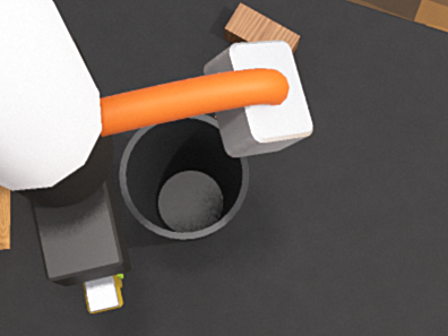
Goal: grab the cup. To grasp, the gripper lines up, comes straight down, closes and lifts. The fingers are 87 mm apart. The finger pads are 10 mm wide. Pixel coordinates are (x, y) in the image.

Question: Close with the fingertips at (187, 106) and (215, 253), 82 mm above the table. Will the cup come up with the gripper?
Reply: Yes
